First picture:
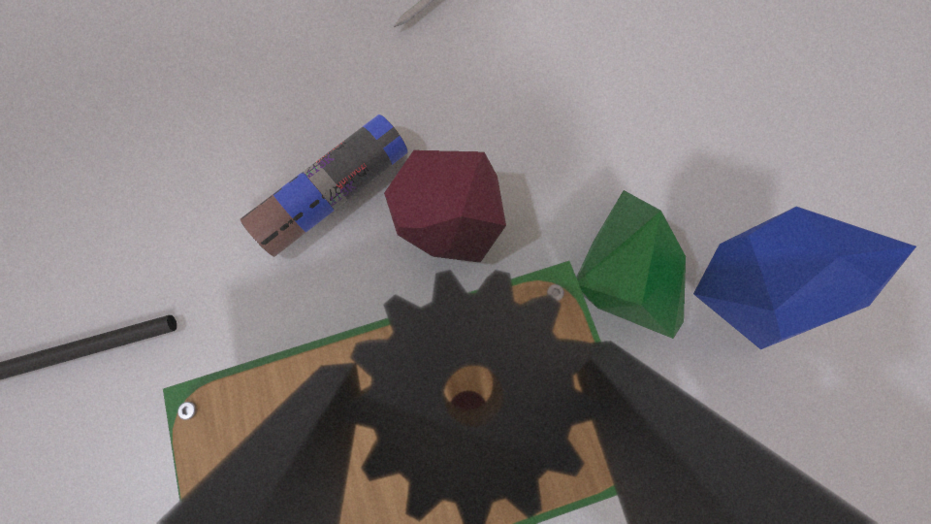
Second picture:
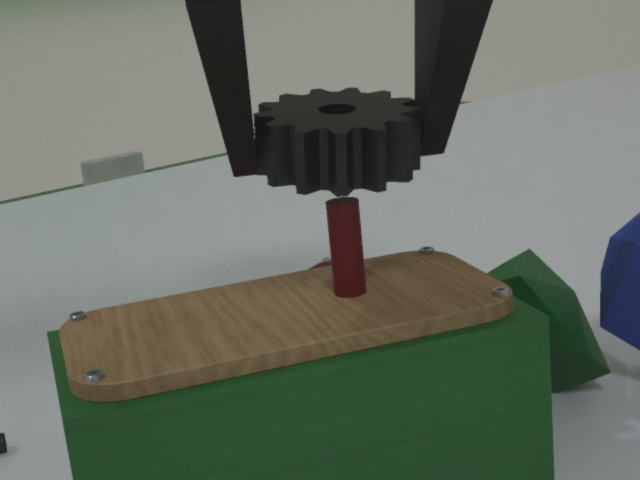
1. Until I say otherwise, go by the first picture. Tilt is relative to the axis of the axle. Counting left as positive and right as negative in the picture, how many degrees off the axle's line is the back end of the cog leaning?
-3.8°
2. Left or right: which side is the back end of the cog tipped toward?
Right
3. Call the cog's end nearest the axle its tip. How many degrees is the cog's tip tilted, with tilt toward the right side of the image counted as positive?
-3.8°
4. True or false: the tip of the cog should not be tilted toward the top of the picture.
True
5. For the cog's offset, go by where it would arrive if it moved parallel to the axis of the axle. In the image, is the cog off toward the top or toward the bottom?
Top
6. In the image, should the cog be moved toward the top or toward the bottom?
Bottom
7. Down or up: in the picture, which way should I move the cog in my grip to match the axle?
down
